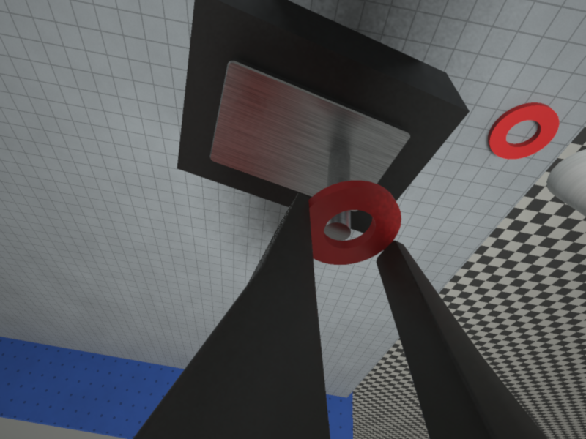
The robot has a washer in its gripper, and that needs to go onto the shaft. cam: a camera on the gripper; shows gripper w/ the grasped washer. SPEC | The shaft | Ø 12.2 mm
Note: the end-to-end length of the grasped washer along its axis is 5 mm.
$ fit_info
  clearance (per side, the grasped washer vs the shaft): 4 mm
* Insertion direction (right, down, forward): [0.12, -0.69, 0.71]
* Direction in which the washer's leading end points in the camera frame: [-0.10, -0.64, 0.76]
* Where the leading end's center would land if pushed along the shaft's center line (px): [347, 212]

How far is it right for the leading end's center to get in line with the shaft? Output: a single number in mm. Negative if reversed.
-4.2

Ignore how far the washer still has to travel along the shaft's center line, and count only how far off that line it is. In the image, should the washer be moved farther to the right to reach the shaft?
No
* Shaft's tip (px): [336, 232]

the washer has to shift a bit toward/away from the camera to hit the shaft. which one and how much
away, 12.3 mm

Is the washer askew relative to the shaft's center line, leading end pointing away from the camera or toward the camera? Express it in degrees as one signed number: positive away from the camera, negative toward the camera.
3

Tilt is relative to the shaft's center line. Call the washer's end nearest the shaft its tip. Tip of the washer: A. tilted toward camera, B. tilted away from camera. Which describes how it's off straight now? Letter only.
B
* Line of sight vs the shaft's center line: 47°
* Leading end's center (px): [347, 222]
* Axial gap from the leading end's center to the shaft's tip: 6.0 mm

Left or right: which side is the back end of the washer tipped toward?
Right

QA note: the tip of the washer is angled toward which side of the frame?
Left

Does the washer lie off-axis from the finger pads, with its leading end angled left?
Yes
